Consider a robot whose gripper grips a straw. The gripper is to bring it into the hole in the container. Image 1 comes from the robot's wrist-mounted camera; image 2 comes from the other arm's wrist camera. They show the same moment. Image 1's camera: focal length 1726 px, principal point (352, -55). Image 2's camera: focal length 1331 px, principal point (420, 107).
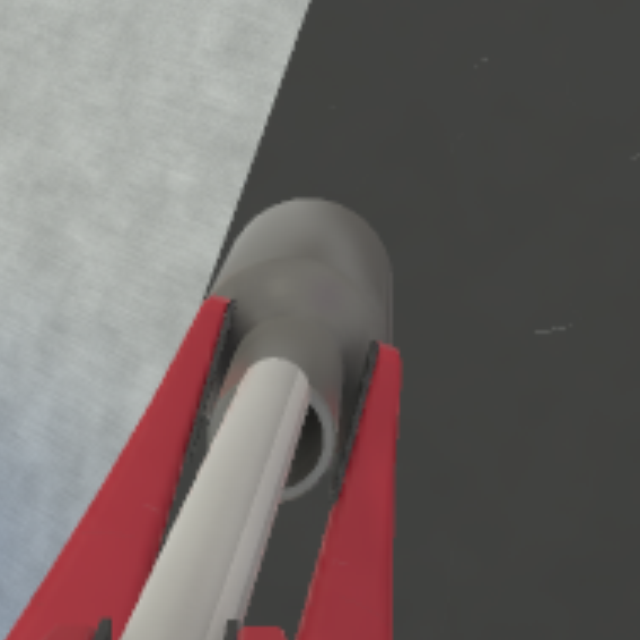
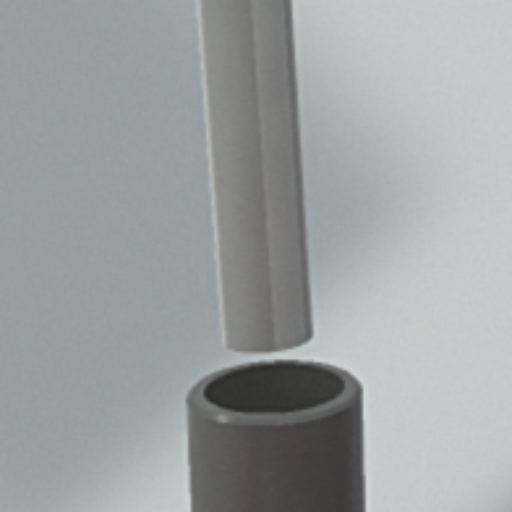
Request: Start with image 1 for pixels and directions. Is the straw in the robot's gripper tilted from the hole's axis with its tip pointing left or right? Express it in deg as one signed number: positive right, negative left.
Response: +2
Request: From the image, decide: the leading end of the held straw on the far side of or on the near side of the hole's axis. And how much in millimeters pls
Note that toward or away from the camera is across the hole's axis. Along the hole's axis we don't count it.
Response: 6 mm to the near side
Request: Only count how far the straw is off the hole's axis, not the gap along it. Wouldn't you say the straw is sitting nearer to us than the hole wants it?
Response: Yes
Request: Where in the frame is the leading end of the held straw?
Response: (274, 393)
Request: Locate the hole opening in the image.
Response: (272, 438)
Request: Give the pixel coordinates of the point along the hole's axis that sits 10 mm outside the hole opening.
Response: (266, 464)
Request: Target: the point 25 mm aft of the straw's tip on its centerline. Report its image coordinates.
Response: (250, 458)
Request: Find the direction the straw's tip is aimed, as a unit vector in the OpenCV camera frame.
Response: [0.06, -0.01, 1.00]
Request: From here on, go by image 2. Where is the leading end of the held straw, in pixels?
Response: (268, 337)
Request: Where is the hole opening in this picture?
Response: (274, 387)
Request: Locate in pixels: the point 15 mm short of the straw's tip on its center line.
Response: (256, 175)
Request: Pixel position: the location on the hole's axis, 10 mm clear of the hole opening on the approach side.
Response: (271, 275)
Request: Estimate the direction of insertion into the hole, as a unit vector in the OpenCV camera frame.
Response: [0.02, 0.99, 0.14]
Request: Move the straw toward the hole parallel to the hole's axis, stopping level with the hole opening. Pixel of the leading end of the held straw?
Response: (269, 365)
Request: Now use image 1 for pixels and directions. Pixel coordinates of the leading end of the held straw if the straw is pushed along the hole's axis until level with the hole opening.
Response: (276, 387)
